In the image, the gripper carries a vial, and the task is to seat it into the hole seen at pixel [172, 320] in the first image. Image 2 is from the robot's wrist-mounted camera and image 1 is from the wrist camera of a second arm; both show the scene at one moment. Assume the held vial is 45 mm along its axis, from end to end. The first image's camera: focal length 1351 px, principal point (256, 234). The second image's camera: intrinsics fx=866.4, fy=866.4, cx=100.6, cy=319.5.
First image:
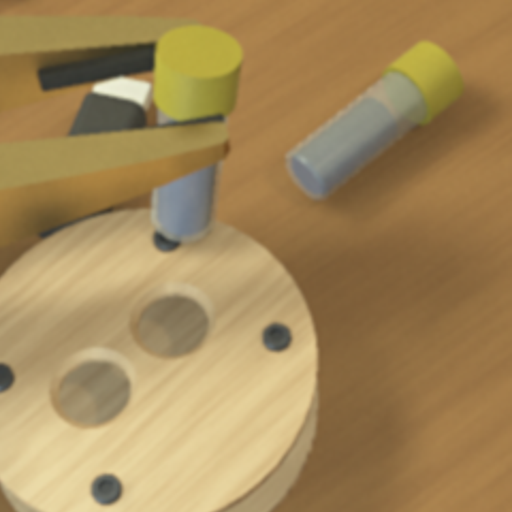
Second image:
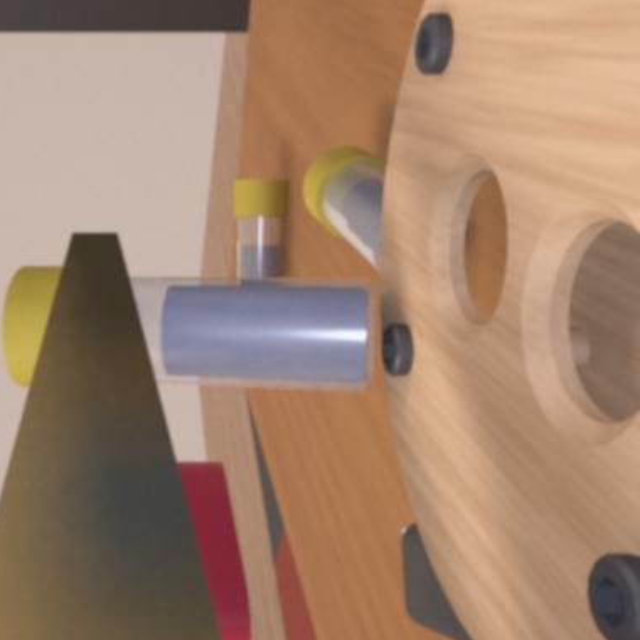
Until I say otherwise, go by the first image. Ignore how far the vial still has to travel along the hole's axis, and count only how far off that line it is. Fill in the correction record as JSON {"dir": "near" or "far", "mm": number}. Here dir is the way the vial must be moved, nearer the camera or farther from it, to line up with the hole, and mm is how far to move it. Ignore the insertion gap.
{"dir": "near", "mm": 22}

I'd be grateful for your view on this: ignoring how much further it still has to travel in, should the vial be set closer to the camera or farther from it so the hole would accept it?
closer

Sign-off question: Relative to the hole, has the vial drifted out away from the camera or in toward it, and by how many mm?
Out away from the camera, 22 mm

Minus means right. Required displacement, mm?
6 mm

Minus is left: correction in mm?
-6 mm

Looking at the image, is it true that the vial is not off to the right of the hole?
No

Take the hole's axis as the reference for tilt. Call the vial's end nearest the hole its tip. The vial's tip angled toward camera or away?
toward

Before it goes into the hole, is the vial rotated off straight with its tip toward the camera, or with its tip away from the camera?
It's rotated with its tip toward the camera.

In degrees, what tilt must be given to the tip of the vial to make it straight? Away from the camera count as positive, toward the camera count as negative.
+13°

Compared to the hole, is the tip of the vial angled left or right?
Left.

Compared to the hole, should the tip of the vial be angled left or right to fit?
Right.

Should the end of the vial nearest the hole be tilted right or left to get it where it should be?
right
